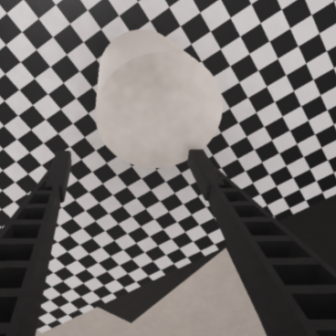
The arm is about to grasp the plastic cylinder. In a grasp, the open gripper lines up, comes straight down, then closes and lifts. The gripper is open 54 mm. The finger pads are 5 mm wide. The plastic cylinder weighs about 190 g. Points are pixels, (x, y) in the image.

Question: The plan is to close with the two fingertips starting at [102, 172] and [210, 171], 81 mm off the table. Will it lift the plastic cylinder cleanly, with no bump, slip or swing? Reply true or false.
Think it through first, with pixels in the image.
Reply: Way in: clear.
Between the pads: nothing. They close 3 mm short of it.
Answer: false
